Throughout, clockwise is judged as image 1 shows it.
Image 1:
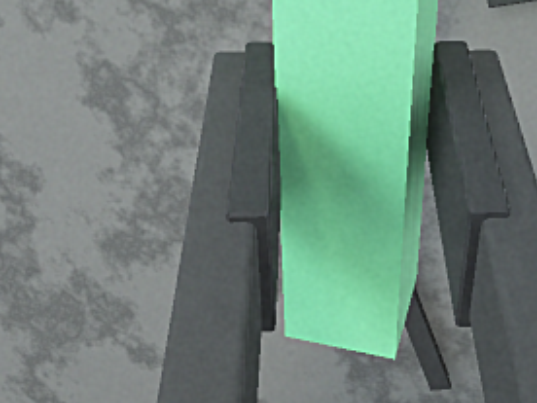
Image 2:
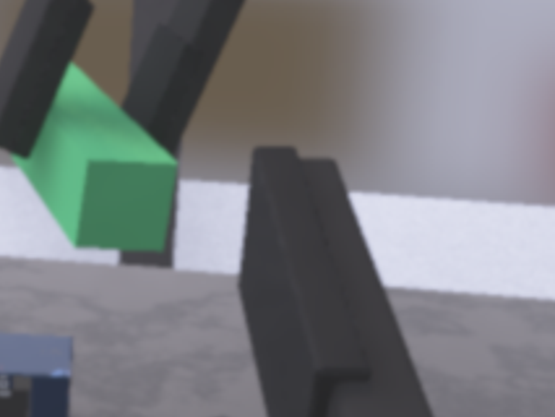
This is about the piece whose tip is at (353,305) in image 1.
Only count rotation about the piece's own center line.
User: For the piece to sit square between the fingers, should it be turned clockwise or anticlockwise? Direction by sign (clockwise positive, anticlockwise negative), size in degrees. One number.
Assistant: -16

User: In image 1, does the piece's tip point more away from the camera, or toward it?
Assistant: Away

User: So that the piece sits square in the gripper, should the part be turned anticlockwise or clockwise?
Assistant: Anticlockwise
